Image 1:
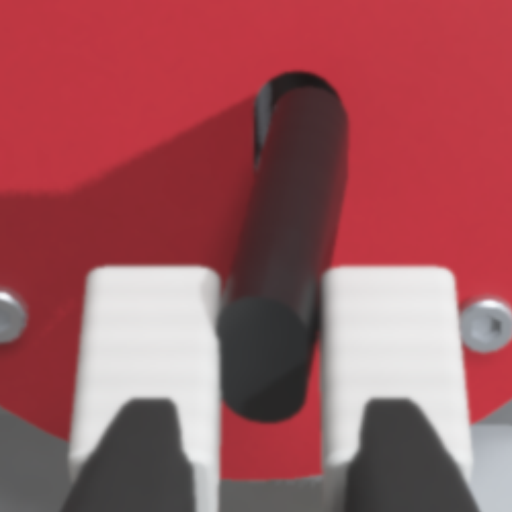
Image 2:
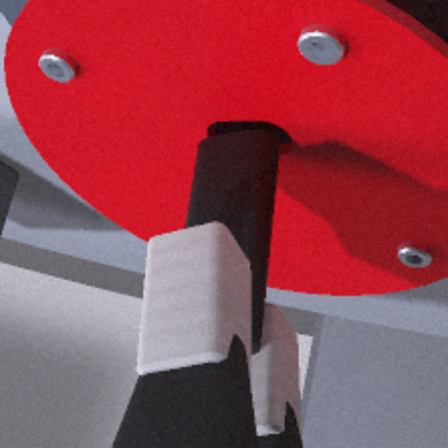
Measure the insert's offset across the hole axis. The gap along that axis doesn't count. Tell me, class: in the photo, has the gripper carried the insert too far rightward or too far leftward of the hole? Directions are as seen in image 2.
It has carried it too far leftward.
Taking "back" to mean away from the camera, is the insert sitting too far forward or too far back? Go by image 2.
too far forward
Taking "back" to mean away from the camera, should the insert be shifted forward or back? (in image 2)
back
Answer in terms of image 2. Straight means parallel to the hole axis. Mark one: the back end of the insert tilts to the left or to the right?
right
